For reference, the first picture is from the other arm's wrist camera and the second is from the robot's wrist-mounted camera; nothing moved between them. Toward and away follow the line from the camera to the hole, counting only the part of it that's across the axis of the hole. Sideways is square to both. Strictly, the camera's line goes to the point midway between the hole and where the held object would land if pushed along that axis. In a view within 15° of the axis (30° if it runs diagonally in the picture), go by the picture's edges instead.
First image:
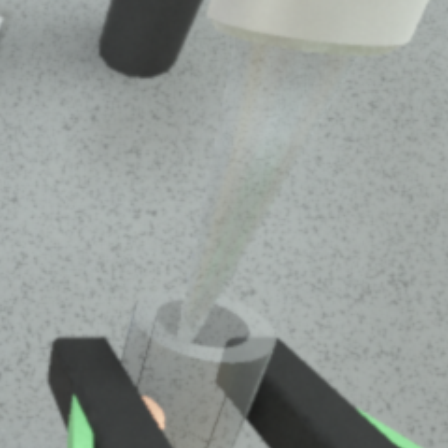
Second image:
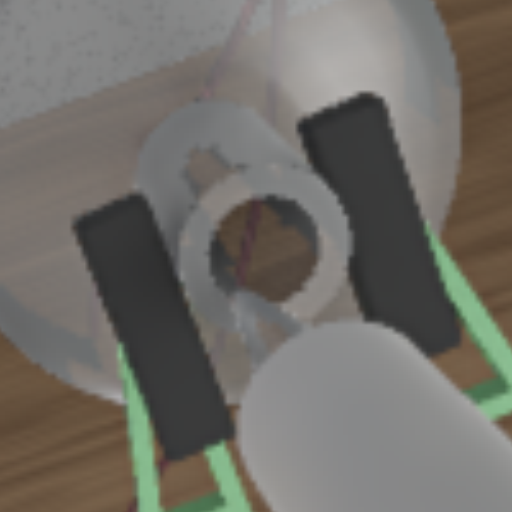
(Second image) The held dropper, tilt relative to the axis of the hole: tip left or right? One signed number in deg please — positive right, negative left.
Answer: -3
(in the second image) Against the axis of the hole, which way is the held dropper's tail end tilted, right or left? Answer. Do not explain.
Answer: Right
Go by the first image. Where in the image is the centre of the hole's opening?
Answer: [202, 322]
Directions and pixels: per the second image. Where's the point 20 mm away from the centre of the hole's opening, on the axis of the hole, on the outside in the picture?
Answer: [305, 309]
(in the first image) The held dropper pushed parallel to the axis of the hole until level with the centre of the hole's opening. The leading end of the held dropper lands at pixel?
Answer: [185, 338]
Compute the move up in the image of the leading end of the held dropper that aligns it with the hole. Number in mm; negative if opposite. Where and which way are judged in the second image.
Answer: 5
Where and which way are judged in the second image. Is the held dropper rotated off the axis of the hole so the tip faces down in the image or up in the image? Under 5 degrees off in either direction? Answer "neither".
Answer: neither
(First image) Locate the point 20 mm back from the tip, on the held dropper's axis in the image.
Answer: [243, 184]
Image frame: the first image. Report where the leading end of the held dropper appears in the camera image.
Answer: [185, 336]
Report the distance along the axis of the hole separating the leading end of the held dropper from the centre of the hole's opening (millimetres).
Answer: 0 mm
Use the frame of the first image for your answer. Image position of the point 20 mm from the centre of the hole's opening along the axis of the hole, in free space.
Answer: [250, 172]
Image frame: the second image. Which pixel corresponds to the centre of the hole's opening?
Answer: [264, 252]
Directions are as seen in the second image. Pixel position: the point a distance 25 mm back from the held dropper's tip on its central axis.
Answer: [305, 378]
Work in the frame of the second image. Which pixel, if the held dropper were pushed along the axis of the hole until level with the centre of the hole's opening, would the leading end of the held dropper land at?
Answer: [242, 298]
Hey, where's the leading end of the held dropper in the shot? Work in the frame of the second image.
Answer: [242, 299]
